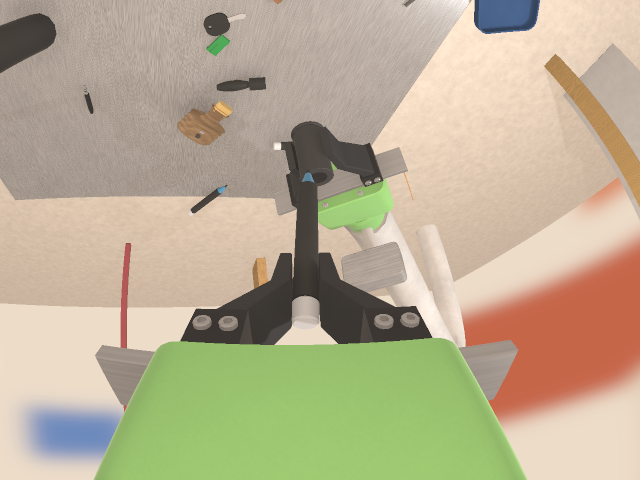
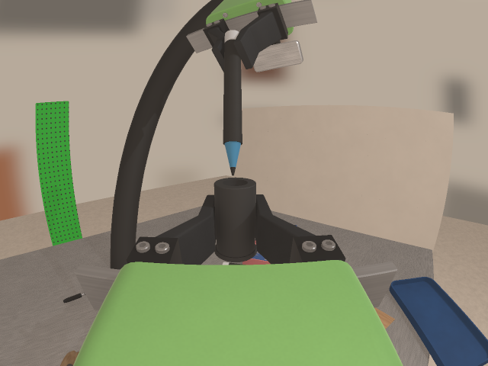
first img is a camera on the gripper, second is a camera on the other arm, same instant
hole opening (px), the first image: (317, 178)
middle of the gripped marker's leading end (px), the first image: (308, 170)
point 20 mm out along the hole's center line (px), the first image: (322, 202)
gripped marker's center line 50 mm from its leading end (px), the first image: (307, 222)
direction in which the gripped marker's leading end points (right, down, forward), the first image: [0.00, -0.75, 0.66]
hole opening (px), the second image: (235, 182)
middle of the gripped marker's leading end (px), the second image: (232, 175)
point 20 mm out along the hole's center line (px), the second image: (234, 146)
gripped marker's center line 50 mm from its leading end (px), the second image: (232, 101)
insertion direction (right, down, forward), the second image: [0.01, 0.96, 0.29]
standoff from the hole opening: 0.5 mm
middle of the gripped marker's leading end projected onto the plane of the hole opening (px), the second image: (232, 176)
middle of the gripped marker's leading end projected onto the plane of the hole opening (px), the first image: (308, 169)

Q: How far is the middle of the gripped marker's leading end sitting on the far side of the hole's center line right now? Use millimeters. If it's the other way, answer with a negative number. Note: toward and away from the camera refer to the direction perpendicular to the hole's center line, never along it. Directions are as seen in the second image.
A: 13.5

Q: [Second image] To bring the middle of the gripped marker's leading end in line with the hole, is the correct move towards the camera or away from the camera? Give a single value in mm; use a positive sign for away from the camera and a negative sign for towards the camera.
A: -13.5

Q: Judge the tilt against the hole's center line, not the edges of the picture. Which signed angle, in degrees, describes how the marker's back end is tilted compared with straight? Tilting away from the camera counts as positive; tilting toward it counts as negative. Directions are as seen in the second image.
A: +23°

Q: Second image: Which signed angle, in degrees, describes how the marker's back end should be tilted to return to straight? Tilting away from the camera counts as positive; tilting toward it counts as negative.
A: -23°
